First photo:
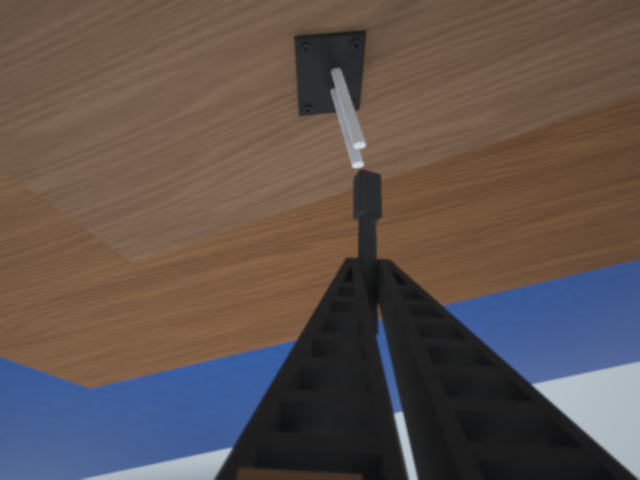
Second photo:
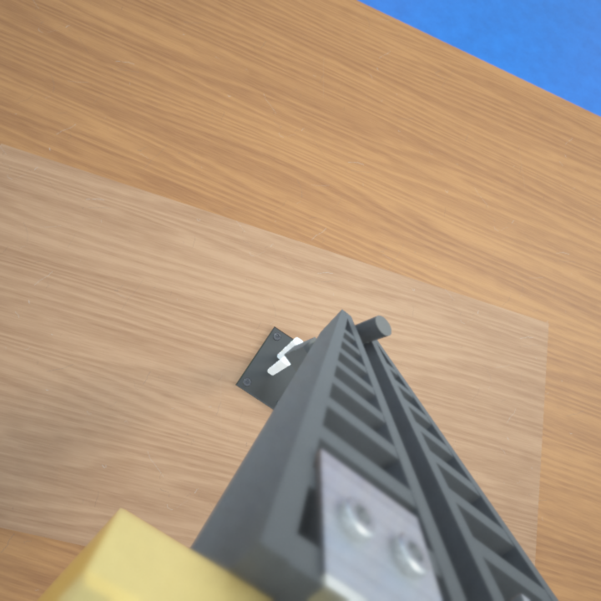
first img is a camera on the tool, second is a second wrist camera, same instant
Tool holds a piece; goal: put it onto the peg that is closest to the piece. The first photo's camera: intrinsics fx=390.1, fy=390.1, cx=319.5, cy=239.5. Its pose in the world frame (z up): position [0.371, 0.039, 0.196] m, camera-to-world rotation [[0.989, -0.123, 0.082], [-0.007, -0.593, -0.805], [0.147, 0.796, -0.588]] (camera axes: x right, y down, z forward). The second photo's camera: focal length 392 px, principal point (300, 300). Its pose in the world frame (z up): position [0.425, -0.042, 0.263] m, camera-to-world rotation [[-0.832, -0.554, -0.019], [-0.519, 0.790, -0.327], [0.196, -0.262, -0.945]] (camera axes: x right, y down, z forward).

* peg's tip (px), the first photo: (359, 145)
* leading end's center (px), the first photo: (367, 176)
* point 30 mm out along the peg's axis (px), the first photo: (374, 192)
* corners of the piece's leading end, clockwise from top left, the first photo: (360, 168), (381, 173), (373, 183), (352, 178)
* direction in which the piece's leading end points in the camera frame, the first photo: [0.05, -0.90, 0.44]
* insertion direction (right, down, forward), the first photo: [-0.15, -0.80, 0.59]
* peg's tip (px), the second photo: (286, 360)
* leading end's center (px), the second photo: (295, 358)
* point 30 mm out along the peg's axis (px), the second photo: (297, 353)
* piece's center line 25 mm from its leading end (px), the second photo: (320, 348)
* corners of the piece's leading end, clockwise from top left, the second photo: (283, 354), (294, 345), (306, 361), (295, 371)
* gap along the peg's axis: 20.7 mm
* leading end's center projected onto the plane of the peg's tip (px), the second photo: (287, 363)
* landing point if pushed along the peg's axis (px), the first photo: (357, 144)

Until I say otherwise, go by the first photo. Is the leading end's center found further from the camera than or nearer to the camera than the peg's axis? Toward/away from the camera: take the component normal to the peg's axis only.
nearer

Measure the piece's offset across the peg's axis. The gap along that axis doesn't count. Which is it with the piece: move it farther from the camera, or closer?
Move it farther from the camera, 1.0 mm.

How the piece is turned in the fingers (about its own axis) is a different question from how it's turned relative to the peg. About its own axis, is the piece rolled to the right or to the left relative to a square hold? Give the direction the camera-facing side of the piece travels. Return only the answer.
right

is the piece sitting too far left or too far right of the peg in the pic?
too far left

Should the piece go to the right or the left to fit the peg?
It should go to the right.

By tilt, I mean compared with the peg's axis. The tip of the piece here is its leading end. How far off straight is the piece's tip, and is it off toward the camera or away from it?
6.4°, toward the camera

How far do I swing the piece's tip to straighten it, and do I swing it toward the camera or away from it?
6.4°, away from the camera

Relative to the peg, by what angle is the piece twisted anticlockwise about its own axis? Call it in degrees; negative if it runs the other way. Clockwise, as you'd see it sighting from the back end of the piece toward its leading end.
-18.5

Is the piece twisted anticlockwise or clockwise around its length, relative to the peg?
clockwise

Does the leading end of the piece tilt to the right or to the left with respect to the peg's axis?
right

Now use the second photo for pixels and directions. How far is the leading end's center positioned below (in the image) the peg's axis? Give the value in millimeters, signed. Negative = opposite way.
1.2

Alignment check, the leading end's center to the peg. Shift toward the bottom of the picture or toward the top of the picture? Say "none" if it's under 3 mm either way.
none

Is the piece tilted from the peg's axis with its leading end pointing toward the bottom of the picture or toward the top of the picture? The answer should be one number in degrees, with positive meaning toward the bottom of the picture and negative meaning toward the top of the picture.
2.7

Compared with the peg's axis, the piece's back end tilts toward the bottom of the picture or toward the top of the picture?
up
